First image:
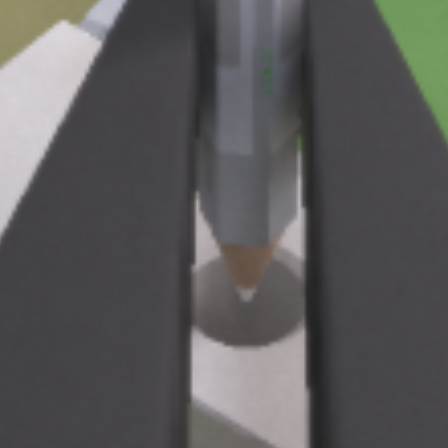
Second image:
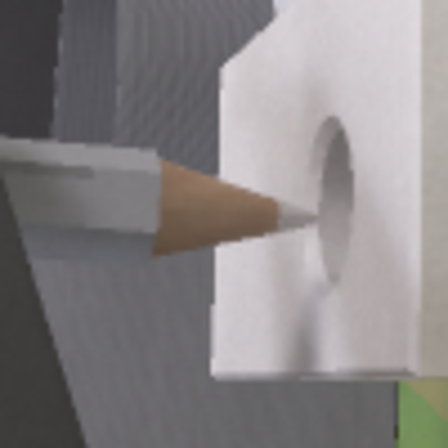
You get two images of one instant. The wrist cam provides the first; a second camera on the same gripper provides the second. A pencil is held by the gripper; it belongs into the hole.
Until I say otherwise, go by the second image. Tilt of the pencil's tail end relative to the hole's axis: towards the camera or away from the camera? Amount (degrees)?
1.5 degrees away

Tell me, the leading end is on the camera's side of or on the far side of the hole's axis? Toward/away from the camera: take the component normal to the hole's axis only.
Camera's side

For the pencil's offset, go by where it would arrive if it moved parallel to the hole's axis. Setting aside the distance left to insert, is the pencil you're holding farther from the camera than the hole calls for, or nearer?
Nearer

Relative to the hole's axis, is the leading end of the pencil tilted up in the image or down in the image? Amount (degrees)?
1.7 degrees down

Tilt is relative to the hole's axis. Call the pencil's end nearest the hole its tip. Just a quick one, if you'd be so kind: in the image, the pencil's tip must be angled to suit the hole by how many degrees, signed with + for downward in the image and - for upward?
-1.7°
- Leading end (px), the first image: (246,298)
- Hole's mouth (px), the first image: (245,293)
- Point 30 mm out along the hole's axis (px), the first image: (247,118)
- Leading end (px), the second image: (315,219)
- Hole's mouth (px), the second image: (327,206)
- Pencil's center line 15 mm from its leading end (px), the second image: (149,208)
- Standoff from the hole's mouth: 1 mm
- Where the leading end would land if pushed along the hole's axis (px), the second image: (329,219)
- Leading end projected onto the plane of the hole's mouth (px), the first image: (246,304)

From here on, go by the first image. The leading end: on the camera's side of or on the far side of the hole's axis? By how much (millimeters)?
2 mm to the camera's side

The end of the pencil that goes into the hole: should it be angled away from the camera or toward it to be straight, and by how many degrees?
Away from the camera, 2.2°

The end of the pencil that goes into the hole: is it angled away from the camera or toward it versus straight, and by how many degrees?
Toward the camera, 2.2°
